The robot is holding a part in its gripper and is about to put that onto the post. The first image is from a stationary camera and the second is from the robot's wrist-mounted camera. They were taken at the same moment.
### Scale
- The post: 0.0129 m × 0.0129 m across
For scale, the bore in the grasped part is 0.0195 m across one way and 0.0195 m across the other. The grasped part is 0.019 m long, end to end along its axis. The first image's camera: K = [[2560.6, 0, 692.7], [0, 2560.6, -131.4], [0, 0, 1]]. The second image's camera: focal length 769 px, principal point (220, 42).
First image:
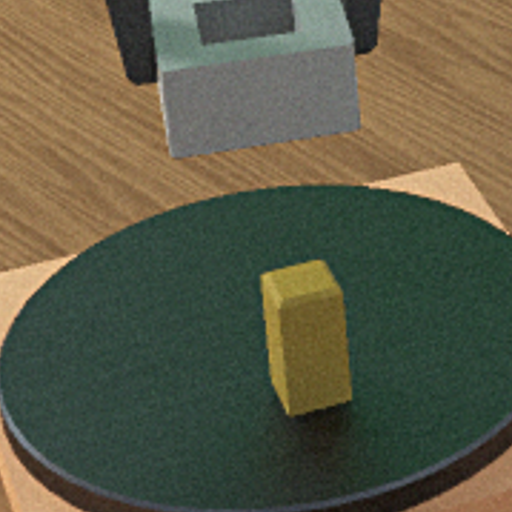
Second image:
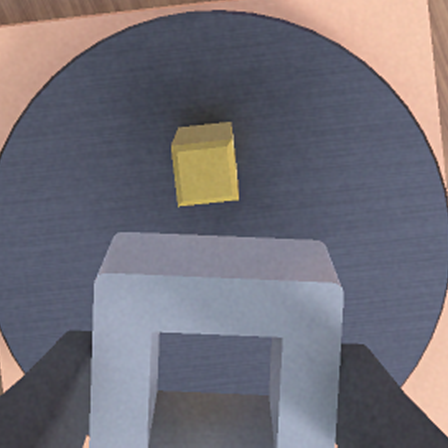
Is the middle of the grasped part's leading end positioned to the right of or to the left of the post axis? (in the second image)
right
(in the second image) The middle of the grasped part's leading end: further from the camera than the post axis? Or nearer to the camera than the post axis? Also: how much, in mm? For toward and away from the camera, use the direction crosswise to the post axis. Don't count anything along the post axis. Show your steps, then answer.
The second image: leading end at (215, 338), post at (204, 174)
The first image: leading end at (256, 102), post at (301, 279)
Let g be the gap along the axis, d the offset away from the second image's camera, and s the offset to the right in the second image
s ≈ 4.2 mm
In the second image it looks 27.7 mm out along the axis: 0.21 g + 0.98 d - 0.06 s = 27.7
In the first image it looks 35.5 mm out along the axis: 0.83 g + 0.55 d - 0.03 s = 35.5
Solving: g = 28.0 mm, d = 22.5 mm
=> further, 22.5 mm
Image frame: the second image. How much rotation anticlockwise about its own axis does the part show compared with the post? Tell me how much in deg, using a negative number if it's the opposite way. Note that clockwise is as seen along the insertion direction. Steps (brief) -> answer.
Across its leading end, its midline runs from (109, 334) to (321, 343)
Matched to the post, that would run from (110, 350) to (320, 327)
So it's rolled about 9° clockwise
=> -9
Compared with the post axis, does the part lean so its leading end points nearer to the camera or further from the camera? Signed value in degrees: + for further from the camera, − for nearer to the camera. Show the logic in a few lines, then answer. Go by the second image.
Leading end at (215, 338)
10 mm back along its center line: (214, 367)
If it were straight, that would be at (214, 365)
The difference has a component of 2.3 px further from the camera
At about 6.12 px/mm, that's 2.3 / 6.12 = 0.4 mm
Its rear end leans asin(0.4 / 10) = 2° that way, so its leading end points nearer to the camera
=> -2
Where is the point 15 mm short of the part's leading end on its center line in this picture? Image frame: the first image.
(249, 34)
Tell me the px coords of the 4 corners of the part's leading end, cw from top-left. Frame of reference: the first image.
(155, 75), (336, 48), (362, 130), (170, 160)
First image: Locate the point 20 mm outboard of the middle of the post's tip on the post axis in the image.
(292, 192)
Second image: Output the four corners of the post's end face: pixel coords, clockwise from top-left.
(177, 152), (226, 146), (232, 196), (182, 201)
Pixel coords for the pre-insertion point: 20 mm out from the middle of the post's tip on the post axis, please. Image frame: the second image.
(201, 197)
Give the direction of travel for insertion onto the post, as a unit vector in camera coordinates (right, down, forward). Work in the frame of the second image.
[0.01, -0.04, 1.00]
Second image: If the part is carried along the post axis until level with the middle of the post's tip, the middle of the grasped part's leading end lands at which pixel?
(217, 282)
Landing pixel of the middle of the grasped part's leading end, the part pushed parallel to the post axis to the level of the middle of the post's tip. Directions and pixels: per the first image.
(268, 221)
